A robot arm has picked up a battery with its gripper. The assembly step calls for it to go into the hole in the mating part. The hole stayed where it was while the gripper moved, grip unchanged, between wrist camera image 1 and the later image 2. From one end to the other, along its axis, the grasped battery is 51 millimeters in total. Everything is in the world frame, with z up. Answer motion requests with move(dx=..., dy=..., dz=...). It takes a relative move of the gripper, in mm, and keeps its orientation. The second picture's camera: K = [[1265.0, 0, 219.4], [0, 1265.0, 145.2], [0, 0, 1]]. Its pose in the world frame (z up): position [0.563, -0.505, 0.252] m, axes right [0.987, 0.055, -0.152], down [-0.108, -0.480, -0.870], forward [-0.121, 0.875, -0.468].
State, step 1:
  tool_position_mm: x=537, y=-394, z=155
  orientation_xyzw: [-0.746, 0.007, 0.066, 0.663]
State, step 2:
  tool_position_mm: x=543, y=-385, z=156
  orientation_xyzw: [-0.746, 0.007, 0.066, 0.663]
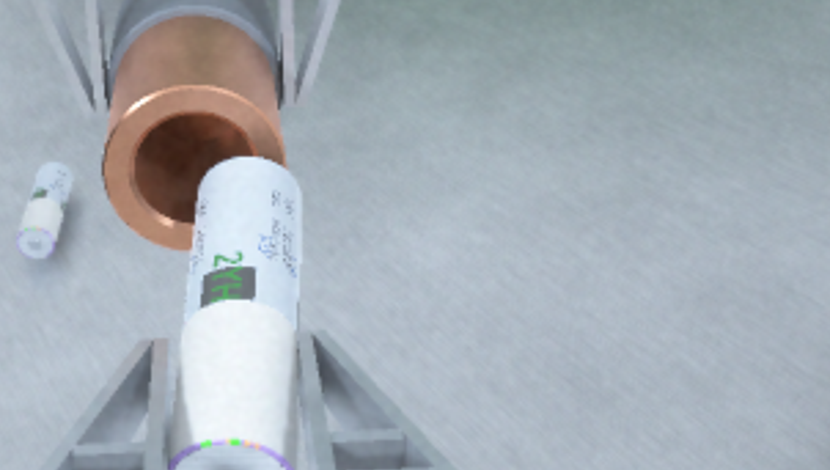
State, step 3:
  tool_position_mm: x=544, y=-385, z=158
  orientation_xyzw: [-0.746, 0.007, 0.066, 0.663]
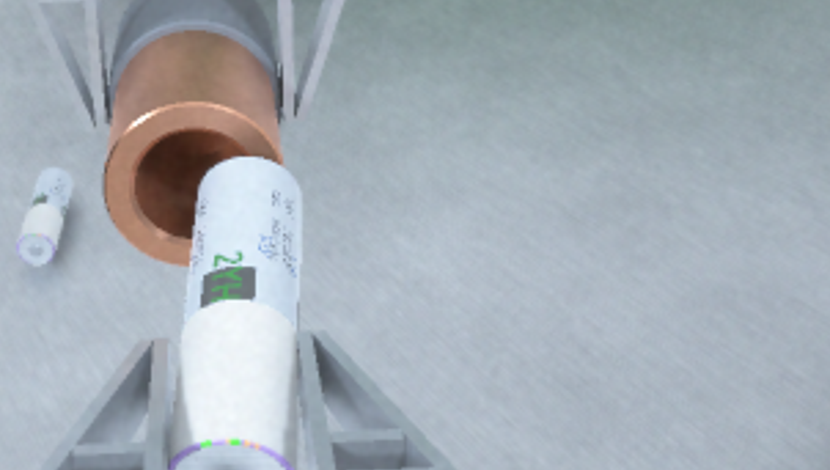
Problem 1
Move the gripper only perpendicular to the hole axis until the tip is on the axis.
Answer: move(dx=-8, dy=-1, dz=1)
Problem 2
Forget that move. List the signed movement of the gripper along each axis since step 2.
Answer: x=1, y=0, z=2
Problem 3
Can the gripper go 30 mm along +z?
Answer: move(dx=0, dy=0, dz=30)
